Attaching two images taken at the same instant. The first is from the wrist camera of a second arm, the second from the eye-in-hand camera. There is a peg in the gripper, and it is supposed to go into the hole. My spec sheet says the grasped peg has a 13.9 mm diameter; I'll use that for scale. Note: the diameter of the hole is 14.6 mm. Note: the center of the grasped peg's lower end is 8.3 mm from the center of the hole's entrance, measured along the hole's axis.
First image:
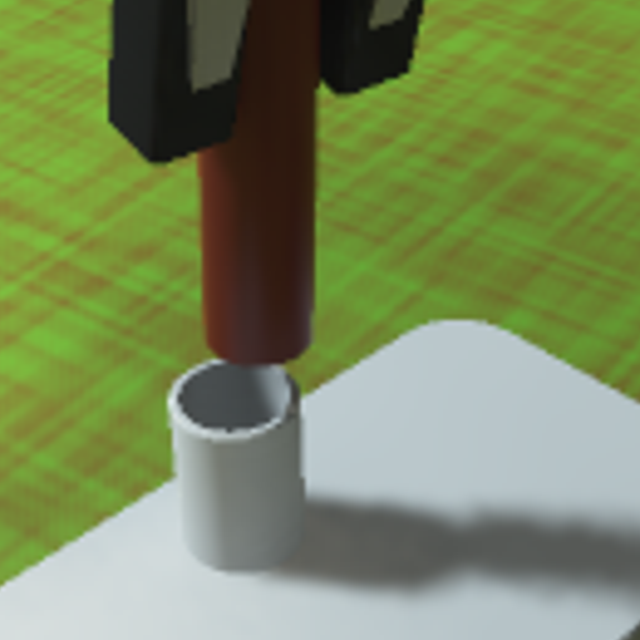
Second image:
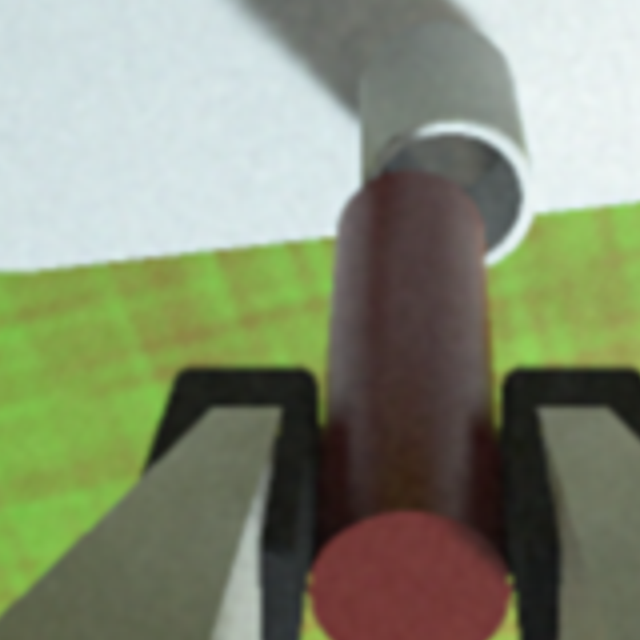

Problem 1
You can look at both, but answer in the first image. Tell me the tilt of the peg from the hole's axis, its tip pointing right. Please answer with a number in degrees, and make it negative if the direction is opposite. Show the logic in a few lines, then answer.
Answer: Tip at (258, 333)
30 mm back along its center line: (257, 124)
If it were straight, that would be at (246, 123)
The difference has a component of 11.2 px right
At about 8.76 px/mm, that's 11.2 / 8.76 = 1.3 mm
Its tail end leans asin(1.3 / 30) = 2° that way, so its tip points left
=> -2
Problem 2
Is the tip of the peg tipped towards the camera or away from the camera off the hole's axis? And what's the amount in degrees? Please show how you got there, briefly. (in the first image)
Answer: If it were straight, the peg would be seen about 53° from end-on
It's seen about 53° from end-on
Its tail end leans 53 - 53 = 0°
=> 0°
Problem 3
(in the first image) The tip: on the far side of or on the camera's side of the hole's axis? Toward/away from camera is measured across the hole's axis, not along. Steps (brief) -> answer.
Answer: The first image: tip at (258, 333), hole at (234, 395)
The second image: tip at (409, 237), hole at (448, 200)
Let g be the gap along the axis, d the offset away from the first image's camera, and s the offset to the right in the first image
s ≈ 3.6 mm
In the first image it looks 7.6 mm out along the axis: 0.78 g + 0.63 d - 0.01 s = 7.6
In the second image it looks -3.9 mm across the axis (right is positive): -0.63 d - 0.77 s = -3.9
Solving: g = 8.3 mm, d = 1.8 mm
=> far side
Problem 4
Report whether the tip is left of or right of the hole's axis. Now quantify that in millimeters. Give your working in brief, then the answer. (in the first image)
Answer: Tip at (258, 333), hole at (234, 395)
Gap along the axis ≈ 8.3 mm
Pushed straight in, it lands at (261, 384)
Its miss has a component of 28.0 px right
Scale that way ≈ 7.75 px/mm
Offset = 28.0 / 7.75 = 3.6 mm
=> right, 3.6 mm
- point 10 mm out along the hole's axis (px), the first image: (229, 333)
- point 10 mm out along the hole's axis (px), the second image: (453, 250)
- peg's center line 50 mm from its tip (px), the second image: (409, 561)
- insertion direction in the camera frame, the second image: [-0.03, -0.57, 0.82]
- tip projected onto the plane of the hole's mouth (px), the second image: (407, 196)
